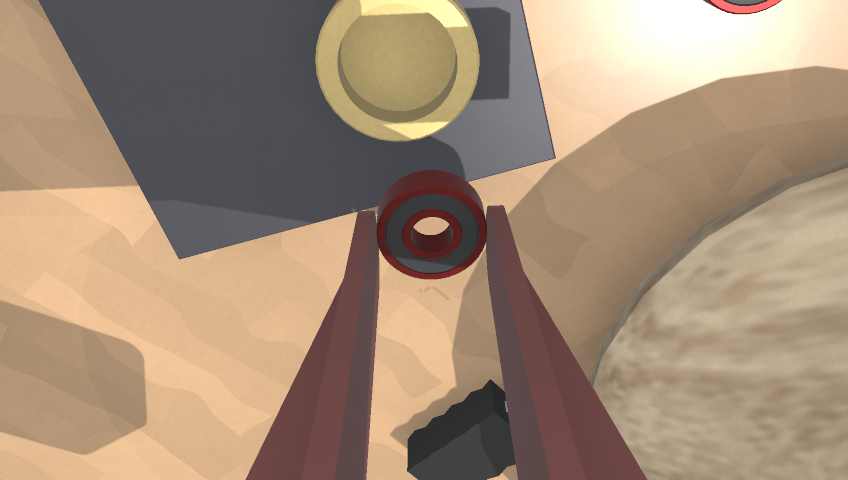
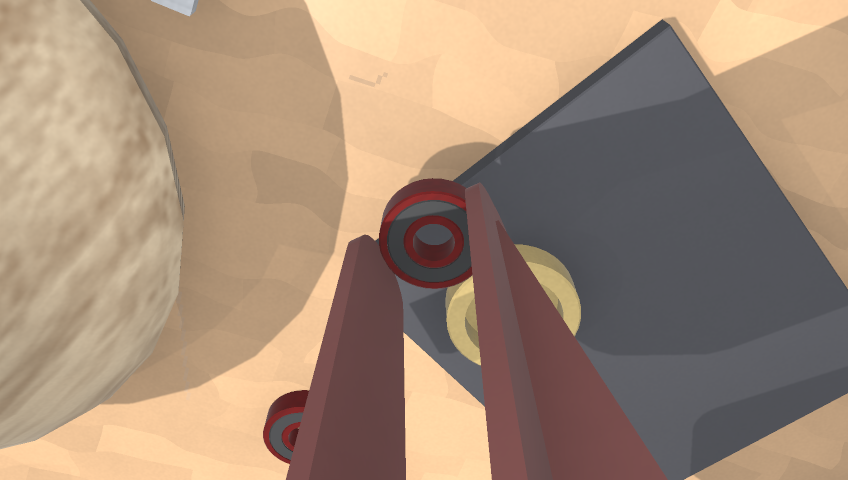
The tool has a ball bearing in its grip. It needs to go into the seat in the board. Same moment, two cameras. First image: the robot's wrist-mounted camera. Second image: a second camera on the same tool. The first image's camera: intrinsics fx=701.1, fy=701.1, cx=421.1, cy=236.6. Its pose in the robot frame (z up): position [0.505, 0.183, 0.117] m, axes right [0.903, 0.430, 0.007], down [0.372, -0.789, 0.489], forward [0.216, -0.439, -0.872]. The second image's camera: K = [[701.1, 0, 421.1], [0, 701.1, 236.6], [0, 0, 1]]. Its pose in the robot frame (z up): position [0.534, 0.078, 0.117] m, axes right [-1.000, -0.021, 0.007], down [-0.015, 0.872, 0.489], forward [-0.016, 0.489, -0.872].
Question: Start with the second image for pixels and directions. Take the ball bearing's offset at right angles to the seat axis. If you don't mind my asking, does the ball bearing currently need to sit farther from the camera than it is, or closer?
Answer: farther
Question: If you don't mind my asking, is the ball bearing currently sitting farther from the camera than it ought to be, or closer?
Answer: closer
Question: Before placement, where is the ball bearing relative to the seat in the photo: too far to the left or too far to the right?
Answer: It's too far to the left.
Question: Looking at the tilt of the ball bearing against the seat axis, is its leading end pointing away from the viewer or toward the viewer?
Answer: away
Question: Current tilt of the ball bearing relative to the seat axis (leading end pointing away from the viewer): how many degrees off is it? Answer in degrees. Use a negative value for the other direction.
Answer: +2
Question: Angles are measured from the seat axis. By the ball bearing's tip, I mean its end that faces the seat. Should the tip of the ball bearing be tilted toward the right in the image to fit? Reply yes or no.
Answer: no
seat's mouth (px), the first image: (397, 65)
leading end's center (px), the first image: (430, 217)
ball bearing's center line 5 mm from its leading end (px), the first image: (431, 233)
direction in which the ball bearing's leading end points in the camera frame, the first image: [-0.03, -0.53, 0.85]
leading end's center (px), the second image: (434, 227)
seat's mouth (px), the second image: (514, 320)
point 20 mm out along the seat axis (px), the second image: (529, 394)
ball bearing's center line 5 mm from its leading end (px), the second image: (433, 241)
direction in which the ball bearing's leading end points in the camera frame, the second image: [0.03, -0.46, 0.89]
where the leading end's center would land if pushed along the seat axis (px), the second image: (434, 221)
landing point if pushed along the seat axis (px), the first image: (430, 212)
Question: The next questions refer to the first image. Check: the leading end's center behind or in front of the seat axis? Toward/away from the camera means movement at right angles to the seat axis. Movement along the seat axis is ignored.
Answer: behind
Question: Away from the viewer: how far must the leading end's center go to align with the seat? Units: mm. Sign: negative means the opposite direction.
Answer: -25.0
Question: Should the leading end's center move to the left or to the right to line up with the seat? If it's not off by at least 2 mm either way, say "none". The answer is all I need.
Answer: left
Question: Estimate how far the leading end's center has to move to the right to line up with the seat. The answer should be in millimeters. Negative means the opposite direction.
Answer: -5.4
